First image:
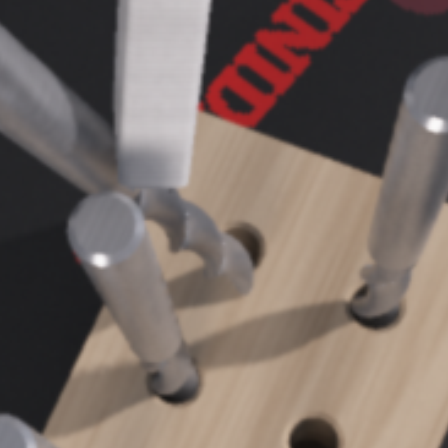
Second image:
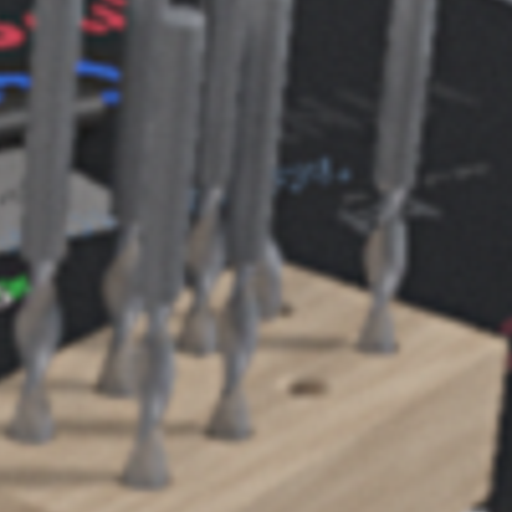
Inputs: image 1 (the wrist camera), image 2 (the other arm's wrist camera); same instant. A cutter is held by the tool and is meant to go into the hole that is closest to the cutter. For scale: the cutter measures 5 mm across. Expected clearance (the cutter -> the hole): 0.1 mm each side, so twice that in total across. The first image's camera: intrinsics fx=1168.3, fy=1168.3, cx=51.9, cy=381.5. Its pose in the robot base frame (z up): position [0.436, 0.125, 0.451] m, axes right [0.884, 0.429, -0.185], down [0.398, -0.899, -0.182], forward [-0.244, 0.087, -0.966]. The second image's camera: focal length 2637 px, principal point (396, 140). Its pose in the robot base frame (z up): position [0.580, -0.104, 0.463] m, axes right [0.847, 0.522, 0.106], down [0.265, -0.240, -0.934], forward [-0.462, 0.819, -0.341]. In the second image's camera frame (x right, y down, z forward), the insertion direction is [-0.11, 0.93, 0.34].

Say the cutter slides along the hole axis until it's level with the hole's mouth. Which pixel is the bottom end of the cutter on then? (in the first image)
(240, 275)
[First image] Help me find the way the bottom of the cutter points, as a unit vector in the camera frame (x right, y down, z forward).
[0.39, 0.11, 0.92]
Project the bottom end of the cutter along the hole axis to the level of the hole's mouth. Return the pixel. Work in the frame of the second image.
(268, 317)
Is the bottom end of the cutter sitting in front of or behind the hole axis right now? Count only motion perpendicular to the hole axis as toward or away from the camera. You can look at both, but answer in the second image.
in front
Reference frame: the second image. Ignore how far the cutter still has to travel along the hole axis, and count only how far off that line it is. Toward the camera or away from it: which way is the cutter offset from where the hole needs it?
Toward
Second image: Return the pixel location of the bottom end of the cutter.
(268, 315)
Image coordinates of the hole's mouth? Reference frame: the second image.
(269, 308)
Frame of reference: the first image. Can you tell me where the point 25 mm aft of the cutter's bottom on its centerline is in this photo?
(172, 220)
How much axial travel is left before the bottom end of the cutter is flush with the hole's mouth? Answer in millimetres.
0.4 mm
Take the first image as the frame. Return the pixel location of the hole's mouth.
(236, 248)
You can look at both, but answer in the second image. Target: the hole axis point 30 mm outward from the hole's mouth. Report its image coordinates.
(290, 87)
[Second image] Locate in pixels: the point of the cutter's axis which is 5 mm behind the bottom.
(263, 279)
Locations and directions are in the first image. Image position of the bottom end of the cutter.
(240, 274)
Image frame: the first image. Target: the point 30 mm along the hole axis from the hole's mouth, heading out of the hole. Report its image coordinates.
(224, 145)
